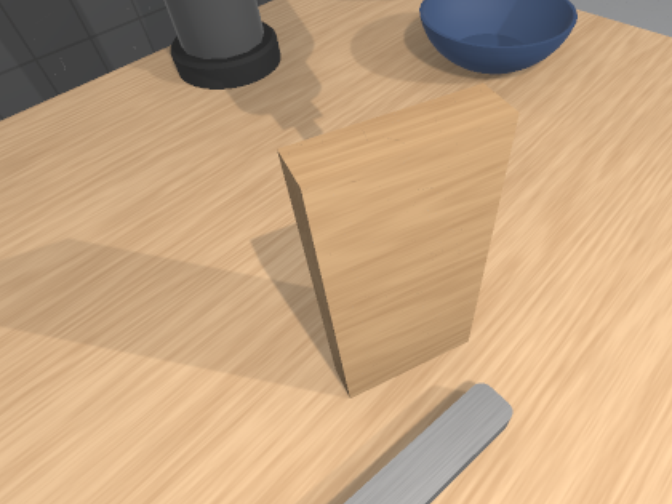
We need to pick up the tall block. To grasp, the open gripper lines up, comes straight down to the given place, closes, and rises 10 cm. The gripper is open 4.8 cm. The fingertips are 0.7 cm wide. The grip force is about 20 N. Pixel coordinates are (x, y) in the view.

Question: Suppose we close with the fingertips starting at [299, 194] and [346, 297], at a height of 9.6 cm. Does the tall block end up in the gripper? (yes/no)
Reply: yes
